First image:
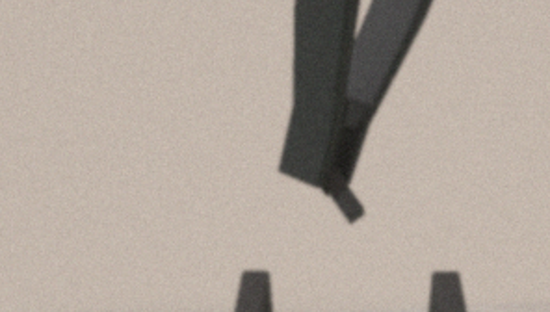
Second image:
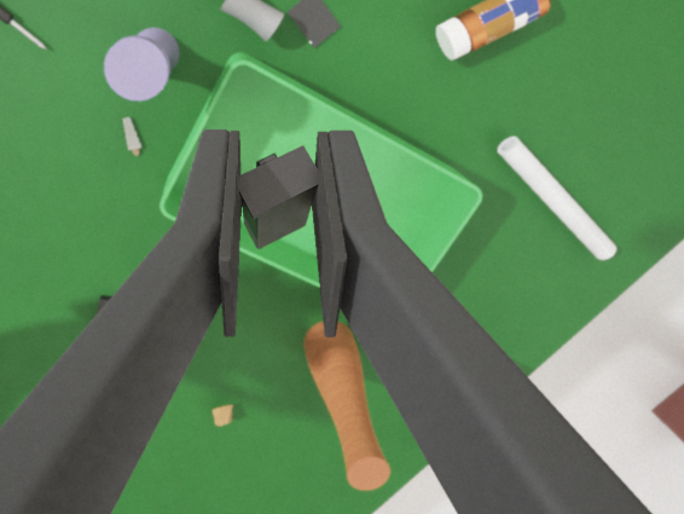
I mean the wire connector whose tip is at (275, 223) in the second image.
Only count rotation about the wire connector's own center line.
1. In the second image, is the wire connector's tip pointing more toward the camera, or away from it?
away
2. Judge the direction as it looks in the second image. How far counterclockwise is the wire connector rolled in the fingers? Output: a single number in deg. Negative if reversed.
+28
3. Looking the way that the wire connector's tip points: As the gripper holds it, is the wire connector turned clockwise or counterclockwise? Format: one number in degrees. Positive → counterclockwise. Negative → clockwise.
+28
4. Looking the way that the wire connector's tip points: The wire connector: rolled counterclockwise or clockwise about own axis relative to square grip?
counterclockwise
